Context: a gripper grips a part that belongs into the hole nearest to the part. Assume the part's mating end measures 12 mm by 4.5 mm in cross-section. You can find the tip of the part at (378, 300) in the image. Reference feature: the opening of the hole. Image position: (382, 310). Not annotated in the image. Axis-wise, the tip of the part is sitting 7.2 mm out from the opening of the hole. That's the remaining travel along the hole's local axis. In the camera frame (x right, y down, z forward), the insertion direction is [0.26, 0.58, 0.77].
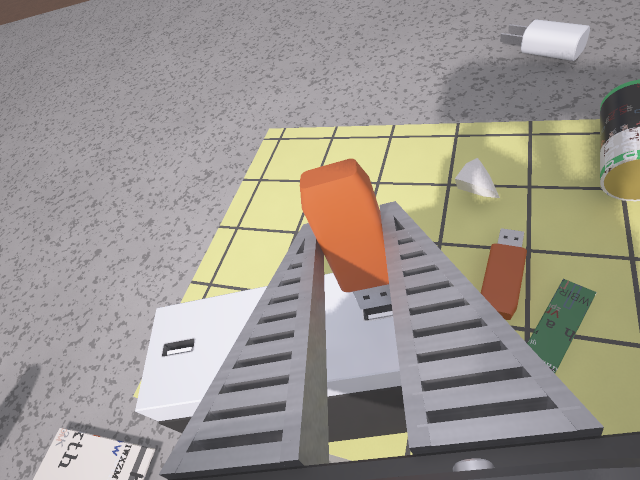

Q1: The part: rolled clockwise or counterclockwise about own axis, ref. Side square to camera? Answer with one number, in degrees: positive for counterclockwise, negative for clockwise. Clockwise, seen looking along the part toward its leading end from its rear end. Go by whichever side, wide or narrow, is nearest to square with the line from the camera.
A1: -12
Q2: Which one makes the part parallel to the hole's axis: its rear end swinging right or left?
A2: Right
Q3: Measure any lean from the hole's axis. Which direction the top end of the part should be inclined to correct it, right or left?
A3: It should be inclined to the right.
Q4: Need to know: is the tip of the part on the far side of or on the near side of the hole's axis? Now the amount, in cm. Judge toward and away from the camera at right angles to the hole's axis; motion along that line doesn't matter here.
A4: 0.0 cm
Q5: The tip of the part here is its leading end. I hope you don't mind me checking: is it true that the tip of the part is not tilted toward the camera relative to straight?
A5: No
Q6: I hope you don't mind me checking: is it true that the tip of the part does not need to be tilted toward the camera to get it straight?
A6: Yes
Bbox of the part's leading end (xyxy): [359, 291, 398, 310]
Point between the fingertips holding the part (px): (350, 219)
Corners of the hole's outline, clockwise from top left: (362, 307), (399, 300), (402, 314), (364, 321)
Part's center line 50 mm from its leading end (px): (328, 176)
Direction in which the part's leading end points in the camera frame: [0.33, 0.68, 0.65]
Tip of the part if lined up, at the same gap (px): (378, 300)
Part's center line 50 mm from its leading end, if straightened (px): (344, 195)
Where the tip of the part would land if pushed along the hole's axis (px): (382, 311)
